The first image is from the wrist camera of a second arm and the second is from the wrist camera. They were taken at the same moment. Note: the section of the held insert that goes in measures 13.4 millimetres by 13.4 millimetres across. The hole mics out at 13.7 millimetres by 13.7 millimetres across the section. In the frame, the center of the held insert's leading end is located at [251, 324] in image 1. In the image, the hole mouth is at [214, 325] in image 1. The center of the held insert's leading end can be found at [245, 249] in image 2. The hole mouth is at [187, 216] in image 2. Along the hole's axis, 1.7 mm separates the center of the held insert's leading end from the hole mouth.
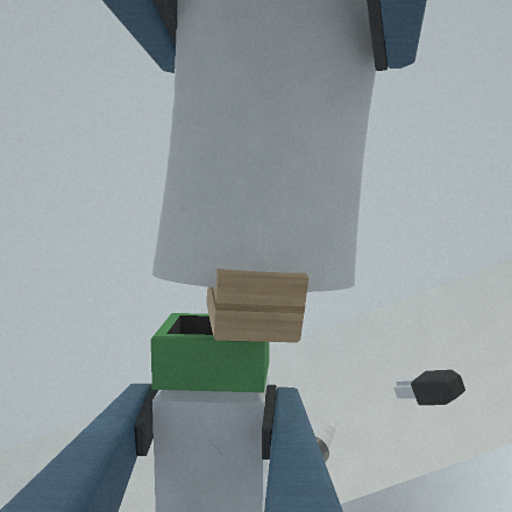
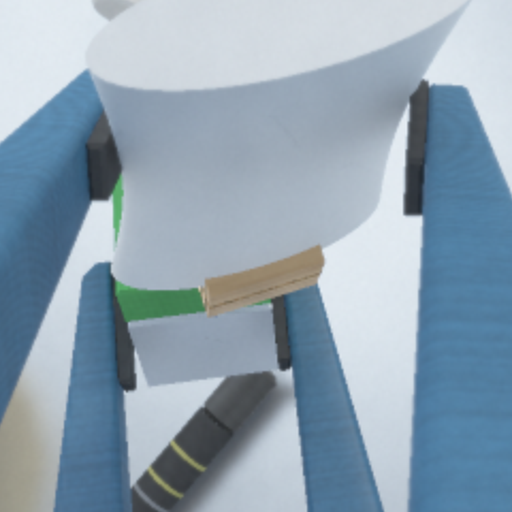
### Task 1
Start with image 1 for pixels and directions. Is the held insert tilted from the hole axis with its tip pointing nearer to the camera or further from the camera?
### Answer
Further

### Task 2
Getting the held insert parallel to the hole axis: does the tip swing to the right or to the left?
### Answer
Right

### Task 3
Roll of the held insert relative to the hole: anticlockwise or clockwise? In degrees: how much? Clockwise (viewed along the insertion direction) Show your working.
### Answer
Across its tip, its midline runs from [211, 323] to [290, 325]
Matched to the hole, that would run from [211, 319] to [290, 329]
So it's rolled about 12° anticlockwise
So: Anticlockwise, 12°

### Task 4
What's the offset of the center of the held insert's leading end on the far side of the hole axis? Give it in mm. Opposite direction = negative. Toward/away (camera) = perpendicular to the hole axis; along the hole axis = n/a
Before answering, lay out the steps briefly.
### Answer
Image 1: tip at [251, 324], hole at [214, 325]
Image 2: tip at [245, 249], hole at [187, 216]
Let g be the gap along the axis, d the offset away from image 1's camera, and s the offset to the right in image 1
s ≈ 6.0 mm
In image 1 it looks 0.1 mm out along the axis: 0.97 g + 0.23 d - 0.01 s = 0.1
In image 2 it looks -5.4 mm out along the axis: 0.45 g + 0.89 d - 0.02 s = -5.4
Solving: g = 1.8 mm, d = -6.8 mm
So: -6.8

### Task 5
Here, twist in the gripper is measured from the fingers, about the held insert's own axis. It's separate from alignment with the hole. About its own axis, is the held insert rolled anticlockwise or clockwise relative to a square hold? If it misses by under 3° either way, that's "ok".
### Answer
Anticlockwise
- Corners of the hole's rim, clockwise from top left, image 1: [180, 315], [257, 317], [252, 336], [166, 333]
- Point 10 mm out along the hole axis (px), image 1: [214, 265]
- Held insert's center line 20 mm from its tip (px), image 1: [264, 201]
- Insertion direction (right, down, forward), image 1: [-0.02, 0.96, 0.27]
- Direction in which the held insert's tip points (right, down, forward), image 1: [-0.12, 0.89, 0.43]
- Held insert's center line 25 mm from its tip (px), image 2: [259, 183]
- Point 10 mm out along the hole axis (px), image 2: [179, 178]
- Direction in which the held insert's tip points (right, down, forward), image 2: [-0.18, 0.39, 0.90]
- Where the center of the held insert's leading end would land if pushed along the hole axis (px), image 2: [246, 255]
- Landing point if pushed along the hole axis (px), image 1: [251, 334]
